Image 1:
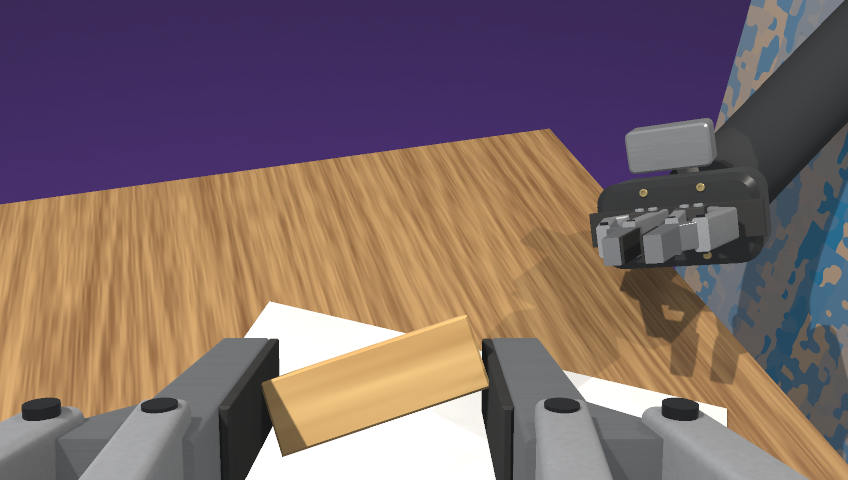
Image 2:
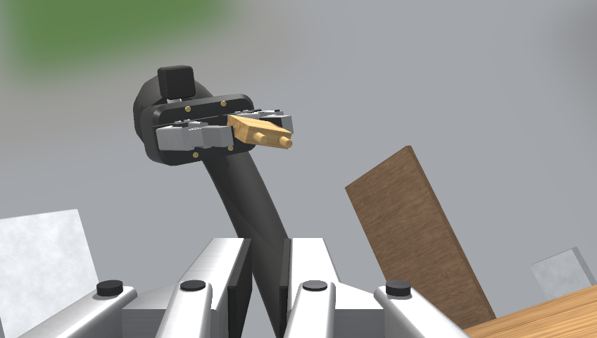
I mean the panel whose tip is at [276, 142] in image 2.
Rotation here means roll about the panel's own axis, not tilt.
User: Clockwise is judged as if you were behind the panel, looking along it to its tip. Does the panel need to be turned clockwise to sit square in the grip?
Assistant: yes
